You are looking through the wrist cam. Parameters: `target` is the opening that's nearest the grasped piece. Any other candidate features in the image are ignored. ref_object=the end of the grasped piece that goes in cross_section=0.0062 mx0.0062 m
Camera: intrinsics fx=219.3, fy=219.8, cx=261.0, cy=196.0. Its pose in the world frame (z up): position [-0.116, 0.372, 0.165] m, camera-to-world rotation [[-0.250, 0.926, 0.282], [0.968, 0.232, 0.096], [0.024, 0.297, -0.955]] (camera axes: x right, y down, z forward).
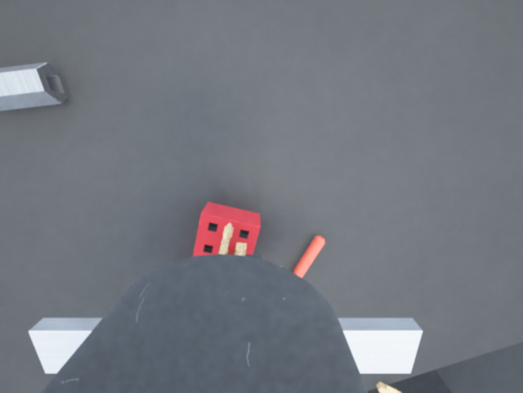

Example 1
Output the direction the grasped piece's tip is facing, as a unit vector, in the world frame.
[0.01, -0.02, -1.00]
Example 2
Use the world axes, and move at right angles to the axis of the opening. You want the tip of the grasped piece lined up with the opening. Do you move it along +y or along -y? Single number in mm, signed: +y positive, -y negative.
0.7
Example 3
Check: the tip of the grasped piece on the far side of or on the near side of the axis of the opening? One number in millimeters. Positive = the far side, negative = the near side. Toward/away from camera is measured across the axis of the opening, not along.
0.9
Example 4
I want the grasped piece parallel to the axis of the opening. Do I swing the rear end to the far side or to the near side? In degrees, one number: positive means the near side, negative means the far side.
0
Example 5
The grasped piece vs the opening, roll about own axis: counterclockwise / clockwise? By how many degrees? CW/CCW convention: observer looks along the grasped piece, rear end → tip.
Can't tell exactly from this view: somewhere between 7° clockwise and 23° counterclockwise. I'd look again from closer, or from another side.
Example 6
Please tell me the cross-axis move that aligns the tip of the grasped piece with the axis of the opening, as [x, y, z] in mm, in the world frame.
[-1.0, 0.7, 0.0]
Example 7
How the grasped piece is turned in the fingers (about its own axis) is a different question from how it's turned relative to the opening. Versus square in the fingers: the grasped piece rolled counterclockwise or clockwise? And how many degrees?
Unclear from this view: probably between 30° clockwise and 0°. A closer look or another angle would help.
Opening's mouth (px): x=244, y=234
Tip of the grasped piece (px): x=241, y=246
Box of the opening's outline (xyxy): [238, 229, 249, 239]
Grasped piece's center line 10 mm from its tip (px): x=240, y=254
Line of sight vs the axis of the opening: 27°
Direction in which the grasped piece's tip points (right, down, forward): [-0.05, -0.30, 0.95]
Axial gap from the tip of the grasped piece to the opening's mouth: 15.1 mm
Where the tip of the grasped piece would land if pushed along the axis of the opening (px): x=242, y=235
